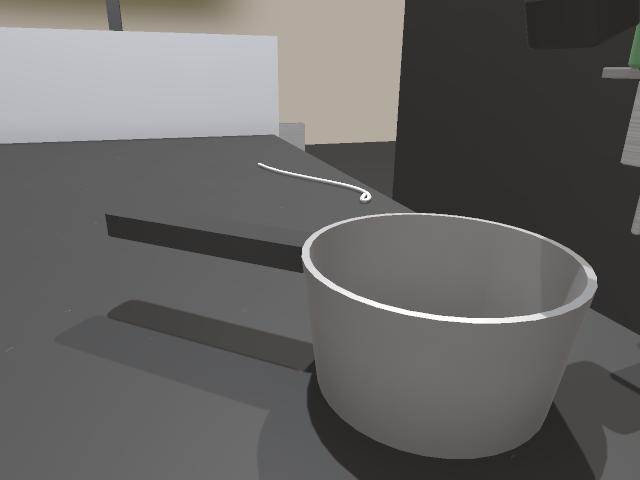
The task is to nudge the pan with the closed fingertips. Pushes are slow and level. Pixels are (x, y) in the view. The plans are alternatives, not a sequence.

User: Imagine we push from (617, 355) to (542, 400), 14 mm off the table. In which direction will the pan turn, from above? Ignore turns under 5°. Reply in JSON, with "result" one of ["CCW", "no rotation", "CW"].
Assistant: {"result": "CW"}

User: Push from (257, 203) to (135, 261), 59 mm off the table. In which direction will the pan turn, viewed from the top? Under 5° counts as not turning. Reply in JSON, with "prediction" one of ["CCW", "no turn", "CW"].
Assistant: {"prediction": "CCW"}

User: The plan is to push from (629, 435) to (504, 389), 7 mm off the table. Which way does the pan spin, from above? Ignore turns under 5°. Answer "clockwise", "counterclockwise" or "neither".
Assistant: neither
